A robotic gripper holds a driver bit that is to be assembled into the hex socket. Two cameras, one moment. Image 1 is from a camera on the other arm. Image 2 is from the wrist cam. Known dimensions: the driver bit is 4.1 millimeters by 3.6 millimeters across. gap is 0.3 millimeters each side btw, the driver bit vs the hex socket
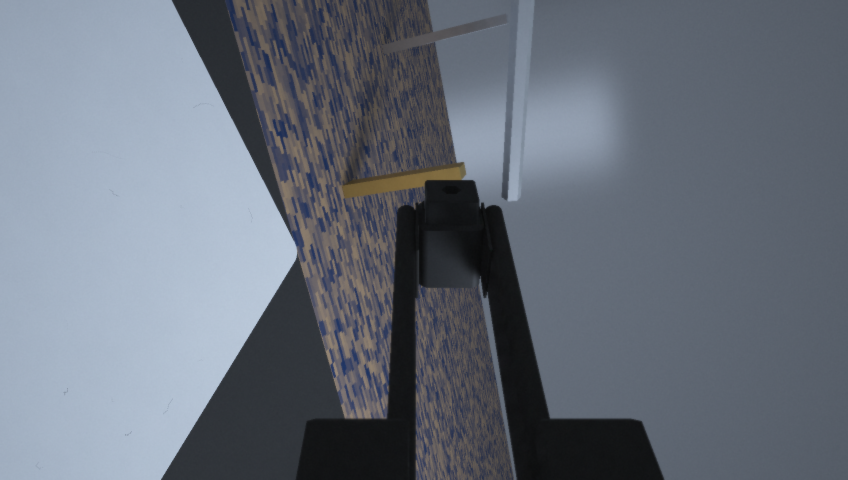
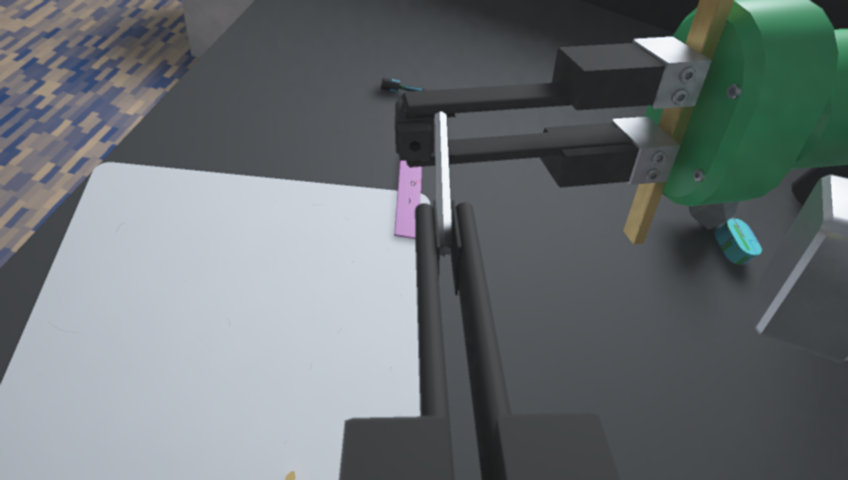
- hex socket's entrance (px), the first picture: (451, 189)
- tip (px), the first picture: (511, 198)
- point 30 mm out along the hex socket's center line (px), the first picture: (457, 55)
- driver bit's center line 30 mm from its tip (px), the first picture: (519, 52)
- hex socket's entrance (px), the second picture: (415, 146)
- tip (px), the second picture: (440, 117)
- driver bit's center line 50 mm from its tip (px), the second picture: (443, 206)
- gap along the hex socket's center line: 0.0023 m
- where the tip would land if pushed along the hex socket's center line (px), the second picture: (439, 114)
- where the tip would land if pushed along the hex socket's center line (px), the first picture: (509, 207)
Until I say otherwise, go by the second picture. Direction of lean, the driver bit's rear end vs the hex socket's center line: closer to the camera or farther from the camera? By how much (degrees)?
farther, 2°
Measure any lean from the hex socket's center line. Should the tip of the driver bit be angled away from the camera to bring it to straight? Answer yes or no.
yes
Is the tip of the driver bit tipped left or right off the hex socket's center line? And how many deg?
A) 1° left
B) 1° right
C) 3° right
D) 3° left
C
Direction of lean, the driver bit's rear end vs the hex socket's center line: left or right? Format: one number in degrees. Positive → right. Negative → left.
-3
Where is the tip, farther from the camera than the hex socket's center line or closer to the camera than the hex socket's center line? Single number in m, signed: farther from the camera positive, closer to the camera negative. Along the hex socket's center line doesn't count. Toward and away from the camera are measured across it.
-0.0116
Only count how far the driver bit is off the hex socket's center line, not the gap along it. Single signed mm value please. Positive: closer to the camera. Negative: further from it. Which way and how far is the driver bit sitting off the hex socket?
11.6
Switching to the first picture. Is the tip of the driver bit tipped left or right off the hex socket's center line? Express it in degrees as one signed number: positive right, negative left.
+3
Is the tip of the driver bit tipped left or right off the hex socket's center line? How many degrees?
right, 3°
